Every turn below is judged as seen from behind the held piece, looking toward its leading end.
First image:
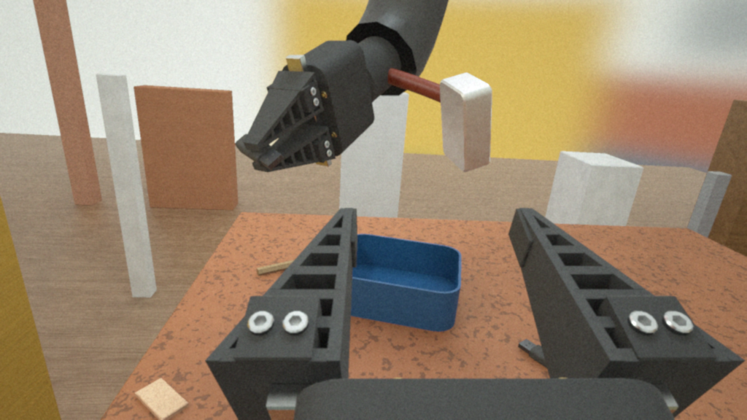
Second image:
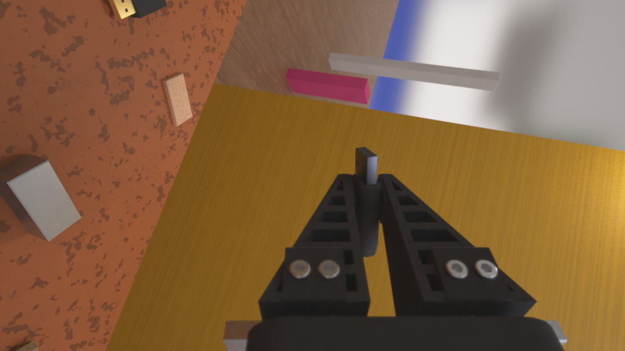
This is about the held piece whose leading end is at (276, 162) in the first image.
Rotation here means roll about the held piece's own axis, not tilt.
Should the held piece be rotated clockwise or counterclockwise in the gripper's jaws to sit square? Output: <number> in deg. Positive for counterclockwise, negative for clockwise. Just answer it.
15
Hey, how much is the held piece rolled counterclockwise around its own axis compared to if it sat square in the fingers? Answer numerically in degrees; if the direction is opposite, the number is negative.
-15
